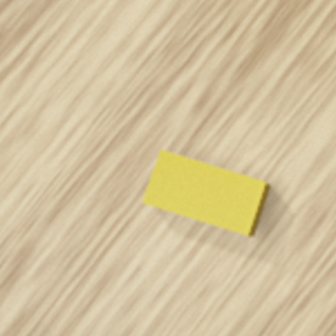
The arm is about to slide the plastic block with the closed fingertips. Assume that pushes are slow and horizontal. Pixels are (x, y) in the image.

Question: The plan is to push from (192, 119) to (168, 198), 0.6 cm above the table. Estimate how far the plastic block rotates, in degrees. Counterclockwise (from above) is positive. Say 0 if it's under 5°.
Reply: 49
